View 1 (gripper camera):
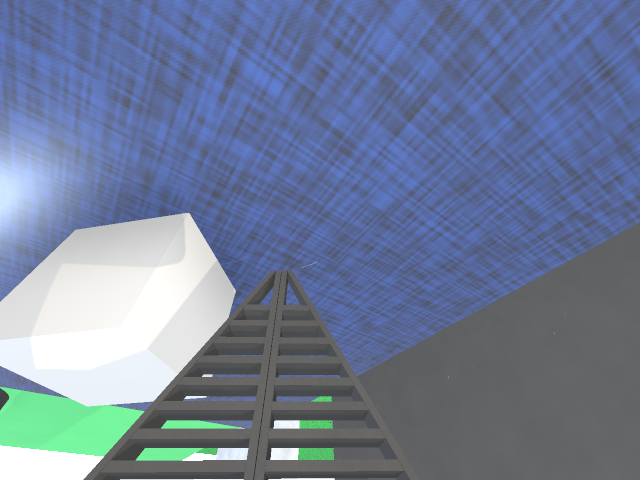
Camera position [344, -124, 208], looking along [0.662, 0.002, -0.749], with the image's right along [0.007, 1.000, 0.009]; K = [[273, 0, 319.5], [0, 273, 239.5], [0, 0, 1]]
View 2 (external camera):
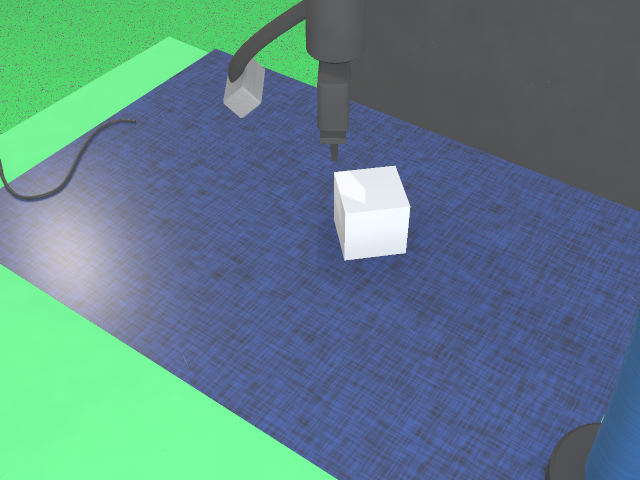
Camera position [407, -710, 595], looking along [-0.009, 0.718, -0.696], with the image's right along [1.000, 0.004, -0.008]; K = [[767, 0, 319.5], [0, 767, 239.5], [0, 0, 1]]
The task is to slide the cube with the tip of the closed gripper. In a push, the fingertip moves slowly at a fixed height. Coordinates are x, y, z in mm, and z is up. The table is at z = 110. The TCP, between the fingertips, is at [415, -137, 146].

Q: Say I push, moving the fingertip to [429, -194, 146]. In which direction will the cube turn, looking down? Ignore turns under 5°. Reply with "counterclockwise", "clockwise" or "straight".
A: counterclockwise
